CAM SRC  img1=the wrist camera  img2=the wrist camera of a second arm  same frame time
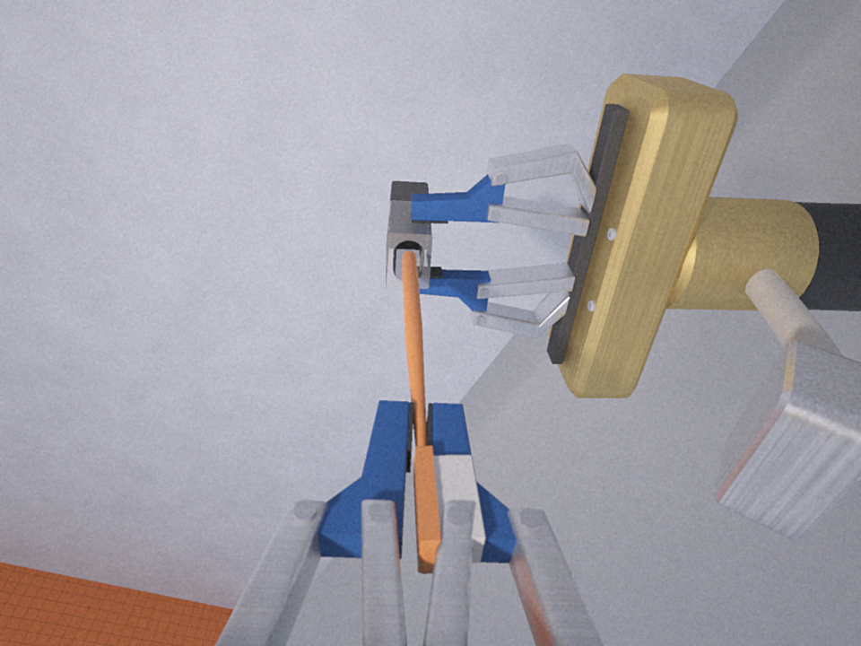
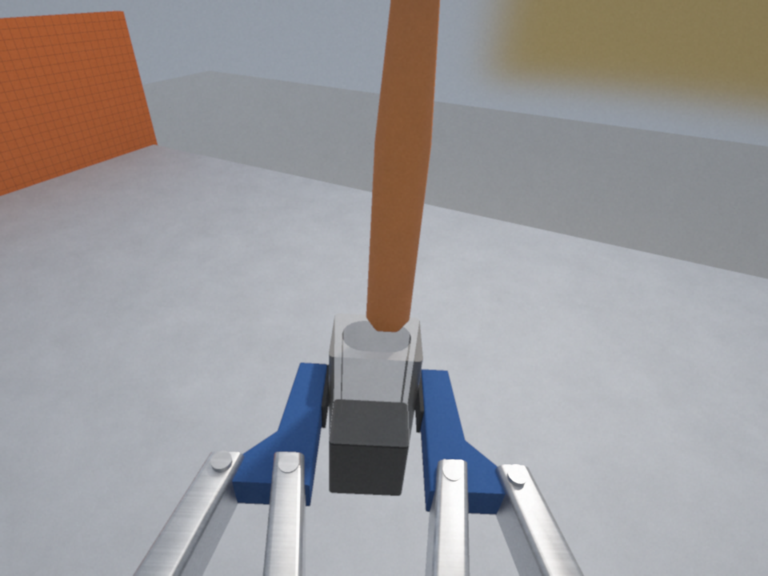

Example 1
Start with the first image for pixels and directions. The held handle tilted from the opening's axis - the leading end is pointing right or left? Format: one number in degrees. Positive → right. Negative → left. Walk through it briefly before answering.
Leading end at (408, 259)
50 mm back along its center line: (413, 331)
If it were straight, that would be at (408, 330)
The difference has a component of 5.5 px right
At about 3.08 px/mm, that's 5.5 / 3.08 = 1.8 mm
Its rear end leans asin(1.8 / 50) = 2° that way, so its leading end points left
So: -2

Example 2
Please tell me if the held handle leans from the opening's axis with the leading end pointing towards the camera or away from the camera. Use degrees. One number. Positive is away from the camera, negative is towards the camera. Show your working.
If it were straight, the held handle would be seen about 27° from end-on
It's seen about 28° from end-on
Its rear end leans 28 - 27 = 1° away from the camera, so its leading end points towards the camera
So: -1

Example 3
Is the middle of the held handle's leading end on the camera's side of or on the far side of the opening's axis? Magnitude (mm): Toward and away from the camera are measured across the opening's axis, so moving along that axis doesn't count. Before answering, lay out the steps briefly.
The first image: leading end at (408, 259), opening at (408, 261)
The second image: leading end at (386, 328), opening at (376, 336)
Let g be the gap along the axis, d the offset away from the first image's camera, and s the offset to the right in the first image
s ≈ 0.1 mm
In the first image it looks -0.9 mm out along the axis: 0.46 g + 0.89 d = -0.9
In the second image it looks 2.4 mm out along the axis: 0.76 g - 0.04 d - 0.65 s = 2.4
Solving: g = 3.1 mm, d = -2.6 mm
So: Camera's side, 2.6 mm

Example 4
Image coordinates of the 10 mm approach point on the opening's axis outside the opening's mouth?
(408, 273)

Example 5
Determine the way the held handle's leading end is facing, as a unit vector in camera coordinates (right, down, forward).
[-0.07, -0.57, 0.82]

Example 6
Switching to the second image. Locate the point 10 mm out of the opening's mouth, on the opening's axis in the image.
(378, 307)

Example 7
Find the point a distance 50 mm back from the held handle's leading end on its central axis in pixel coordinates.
(402, 149)

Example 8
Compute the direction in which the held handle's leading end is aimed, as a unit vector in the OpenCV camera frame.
[-0.06, 0.80, 0.60]

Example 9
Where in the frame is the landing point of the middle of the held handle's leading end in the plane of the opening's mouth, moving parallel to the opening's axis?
(386, 336)

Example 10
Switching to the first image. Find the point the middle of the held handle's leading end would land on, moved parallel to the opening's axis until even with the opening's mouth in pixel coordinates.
(408, 256)

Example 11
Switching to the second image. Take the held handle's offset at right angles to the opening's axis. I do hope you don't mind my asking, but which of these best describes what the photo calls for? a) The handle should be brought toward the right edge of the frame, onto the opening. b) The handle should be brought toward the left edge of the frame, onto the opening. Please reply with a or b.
b
